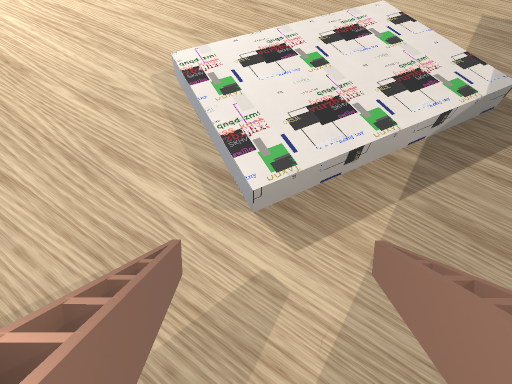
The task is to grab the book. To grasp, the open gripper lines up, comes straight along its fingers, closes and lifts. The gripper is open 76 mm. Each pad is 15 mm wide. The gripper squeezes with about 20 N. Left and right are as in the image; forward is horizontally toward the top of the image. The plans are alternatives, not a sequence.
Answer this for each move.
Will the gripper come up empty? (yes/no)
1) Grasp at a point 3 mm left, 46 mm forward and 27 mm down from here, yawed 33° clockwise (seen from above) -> yes
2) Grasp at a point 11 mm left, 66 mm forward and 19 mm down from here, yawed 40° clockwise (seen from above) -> yes
